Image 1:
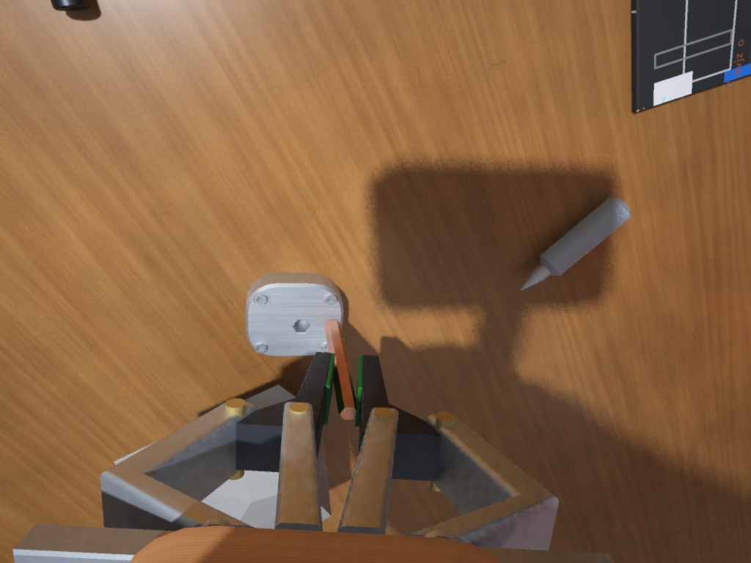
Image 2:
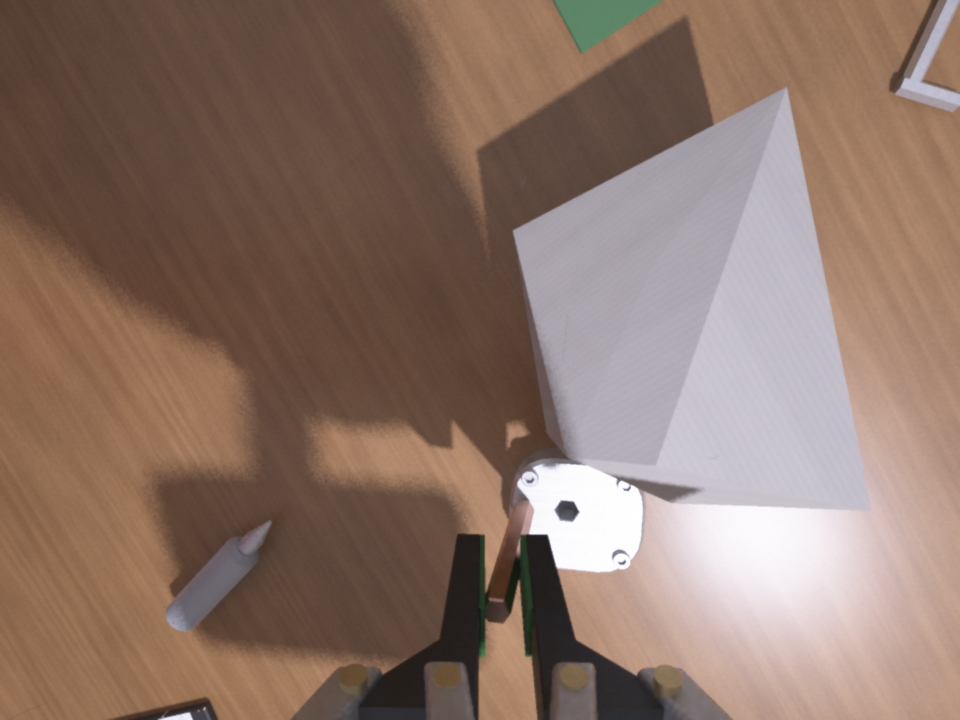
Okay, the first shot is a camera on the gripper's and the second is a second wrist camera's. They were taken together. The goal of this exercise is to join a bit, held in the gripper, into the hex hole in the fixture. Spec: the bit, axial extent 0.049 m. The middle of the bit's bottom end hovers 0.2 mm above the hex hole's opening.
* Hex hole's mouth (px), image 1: (301,326)
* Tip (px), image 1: (332,325)
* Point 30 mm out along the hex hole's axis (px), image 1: (305,375)
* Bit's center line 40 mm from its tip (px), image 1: (345,393)
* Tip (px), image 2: (523,508)
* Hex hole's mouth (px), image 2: (566,511)
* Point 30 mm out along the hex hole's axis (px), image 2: (561,567)
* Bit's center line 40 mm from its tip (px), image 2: (502,587)
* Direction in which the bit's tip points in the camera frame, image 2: [0.18, -0.18, 0.97]
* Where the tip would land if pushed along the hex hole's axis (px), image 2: (523,508)
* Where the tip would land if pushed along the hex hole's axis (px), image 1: (332,325)
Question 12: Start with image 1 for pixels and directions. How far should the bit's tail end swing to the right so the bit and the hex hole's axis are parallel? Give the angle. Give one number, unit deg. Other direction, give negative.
0
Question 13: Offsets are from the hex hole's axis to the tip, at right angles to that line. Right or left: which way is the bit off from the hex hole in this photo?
It's off to the right.
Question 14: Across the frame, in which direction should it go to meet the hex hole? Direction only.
left
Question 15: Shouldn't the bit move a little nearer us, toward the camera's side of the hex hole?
Yes
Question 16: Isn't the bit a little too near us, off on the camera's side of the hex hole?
No
